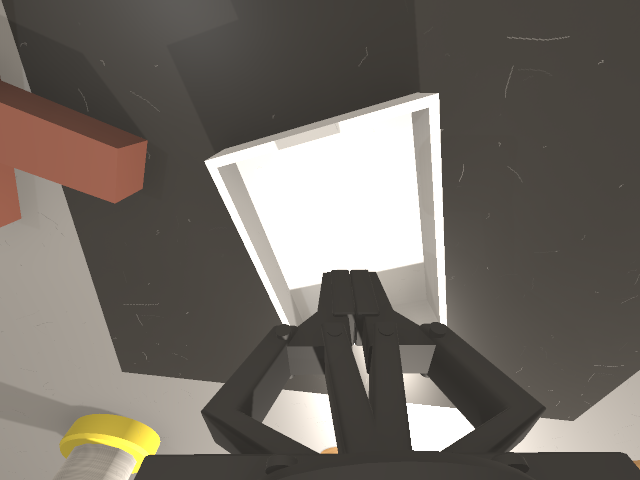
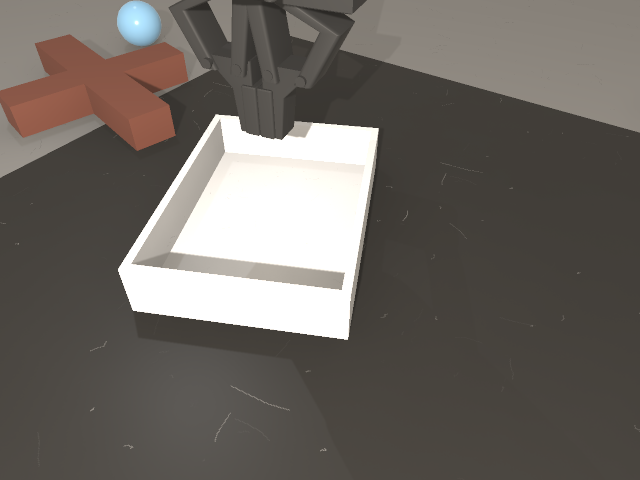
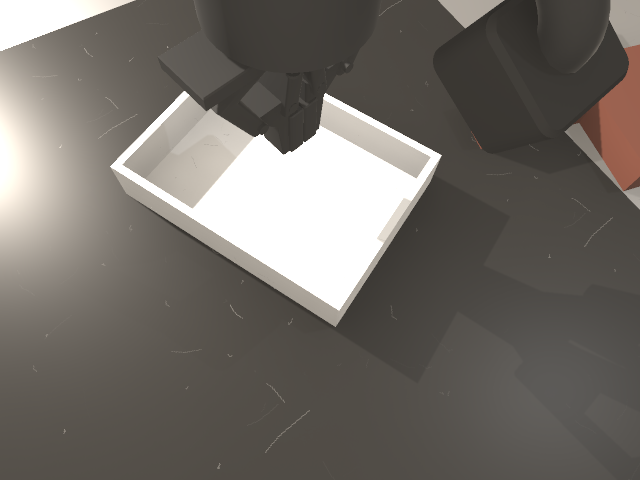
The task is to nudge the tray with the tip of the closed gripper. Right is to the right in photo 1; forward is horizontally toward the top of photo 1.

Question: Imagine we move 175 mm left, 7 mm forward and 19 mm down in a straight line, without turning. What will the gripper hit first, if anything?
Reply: Nothing
